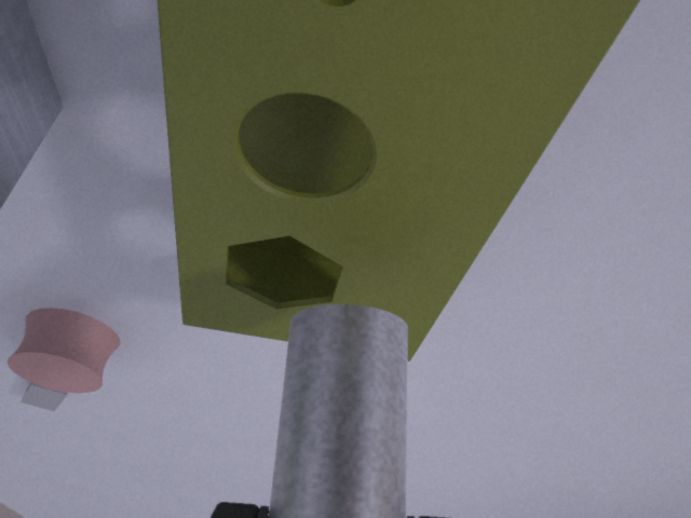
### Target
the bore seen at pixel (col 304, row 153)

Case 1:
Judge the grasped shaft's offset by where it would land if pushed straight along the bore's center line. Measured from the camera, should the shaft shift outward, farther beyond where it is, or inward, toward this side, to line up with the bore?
Inward
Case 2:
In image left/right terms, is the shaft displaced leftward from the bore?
No
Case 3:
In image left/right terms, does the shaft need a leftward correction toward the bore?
Yes
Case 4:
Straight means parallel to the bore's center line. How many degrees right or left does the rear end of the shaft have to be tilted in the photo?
2° left.
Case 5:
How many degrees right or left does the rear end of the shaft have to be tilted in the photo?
2° left.
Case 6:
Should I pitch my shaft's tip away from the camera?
Yes.
